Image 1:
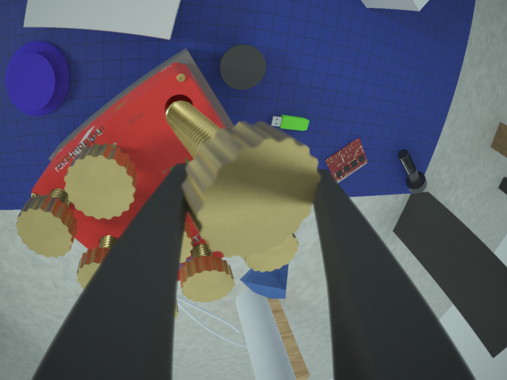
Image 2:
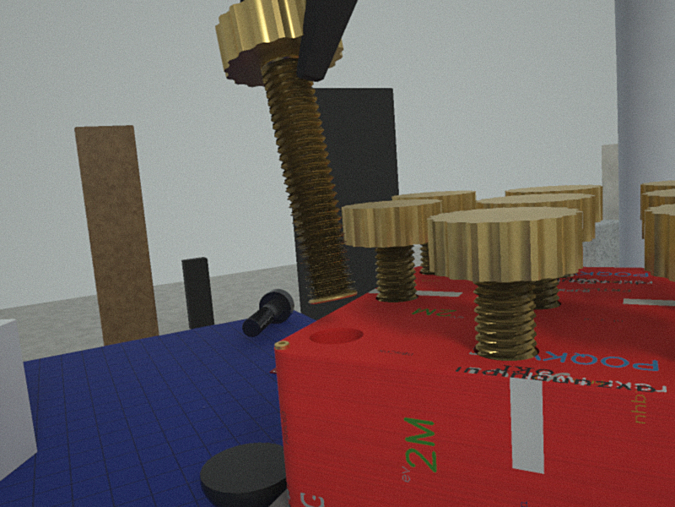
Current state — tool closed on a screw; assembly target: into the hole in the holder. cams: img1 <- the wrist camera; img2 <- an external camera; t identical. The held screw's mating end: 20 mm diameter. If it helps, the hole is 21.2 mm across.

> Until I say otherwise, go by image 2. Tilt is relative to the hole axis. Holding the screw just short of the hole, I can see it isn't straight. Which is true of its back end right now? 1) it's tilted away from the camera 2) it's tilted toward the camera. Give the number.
1

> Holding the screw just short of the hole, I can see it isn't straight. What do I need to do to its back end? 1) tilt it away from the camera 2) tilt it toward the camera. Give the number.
2

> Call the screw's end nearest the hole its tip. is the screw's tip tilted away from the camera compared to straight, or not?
no

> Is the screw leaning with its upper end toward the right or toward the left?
Its upper end is leaning toward the left.

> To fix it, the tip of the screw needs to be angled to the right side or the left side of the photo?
It needs to be angled to the left side.

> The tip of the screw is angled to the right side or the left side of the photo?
It is angled to the right side.
